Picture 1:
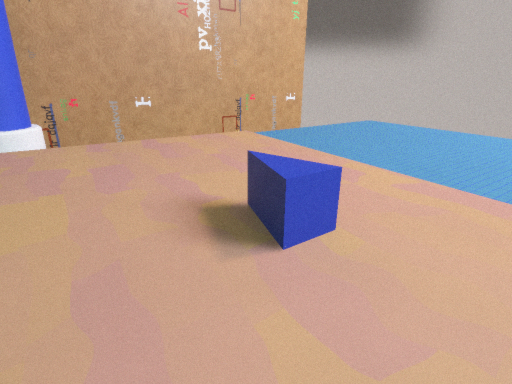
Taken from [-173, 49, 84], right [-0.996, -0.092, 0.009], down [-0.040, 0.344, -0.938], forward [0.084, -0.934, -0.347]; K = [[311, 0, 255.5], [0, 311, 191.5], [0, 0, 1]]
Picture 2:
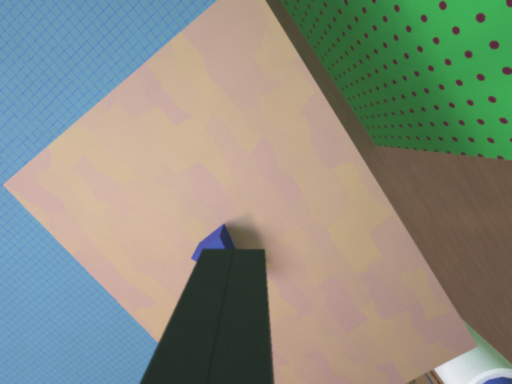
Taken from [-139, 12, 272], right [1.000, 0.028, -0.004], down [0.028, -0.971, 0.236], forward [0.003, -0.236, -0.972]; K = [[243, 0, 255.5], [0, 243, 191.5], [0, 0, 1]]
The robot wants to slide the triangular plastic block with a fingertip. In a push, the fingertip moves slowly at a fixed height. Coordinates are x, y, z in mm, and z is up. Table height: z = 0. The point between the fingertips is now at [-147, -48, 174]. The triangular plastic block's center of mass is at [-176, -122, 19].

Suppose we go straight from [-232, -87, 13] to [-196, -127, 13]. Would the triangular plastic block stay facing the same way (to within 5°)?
No
